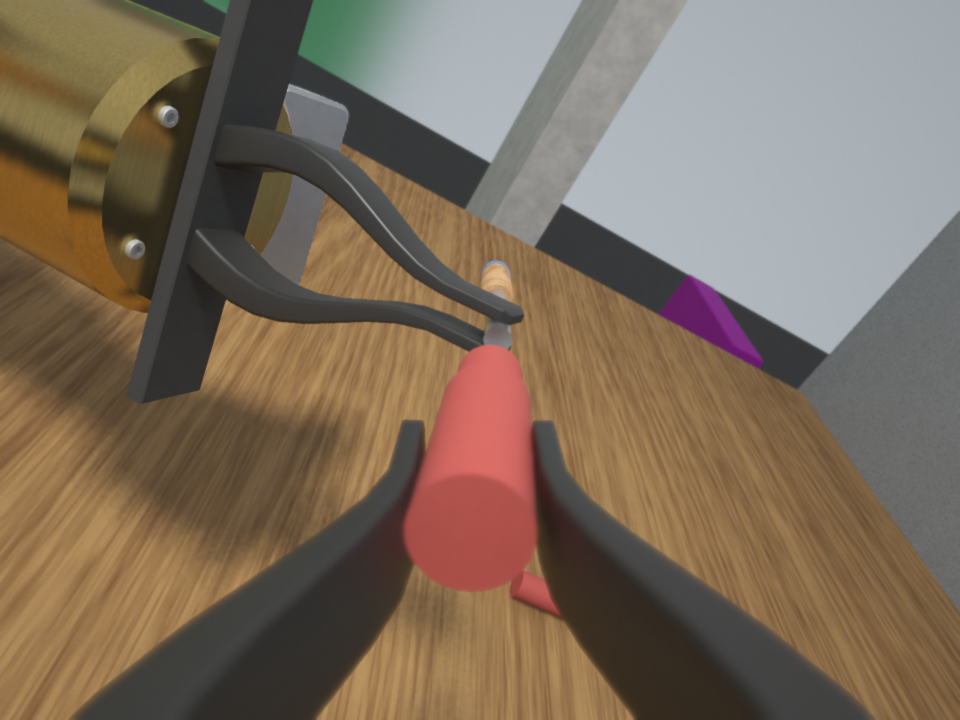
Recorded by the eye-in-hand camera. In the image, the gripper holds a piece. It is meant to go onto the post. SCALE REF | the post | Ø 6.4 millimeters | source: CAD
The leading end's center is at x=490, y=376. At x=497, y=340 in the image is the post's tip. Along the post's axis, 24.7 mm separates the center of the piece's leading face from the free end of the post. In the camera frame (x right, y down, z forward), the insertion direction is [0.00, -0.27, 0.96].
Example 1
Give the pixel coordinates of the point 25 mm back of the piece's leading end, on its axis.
x=484, y=424
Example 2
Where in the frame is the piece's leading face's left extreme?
x=457, y=375
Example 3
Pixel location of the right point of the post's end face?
x=511, y=340
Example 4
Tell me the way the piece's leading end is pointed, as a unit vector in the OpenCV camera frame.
[0.04, -0.28, 0.96]
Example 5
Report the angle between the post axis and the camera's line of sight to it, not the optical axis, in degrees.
15
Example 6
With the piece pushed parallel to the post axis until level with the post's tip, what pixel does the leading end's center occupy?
x=490, y=343
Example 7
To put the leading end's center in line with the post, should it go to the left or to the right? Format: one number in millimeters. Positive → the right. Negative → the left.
1.7
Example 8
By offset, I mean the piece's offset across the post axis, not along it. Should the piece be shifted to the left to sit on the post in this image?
No
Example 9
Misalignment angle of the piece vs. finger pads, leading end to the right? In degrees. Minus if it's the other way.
3
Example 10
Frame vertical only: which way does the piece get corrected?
Toward the top
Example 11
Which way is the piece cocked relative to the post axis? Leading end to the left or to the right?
right
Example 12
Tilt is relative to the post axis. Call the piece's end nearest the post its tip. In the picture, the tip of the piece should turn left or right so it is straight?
left
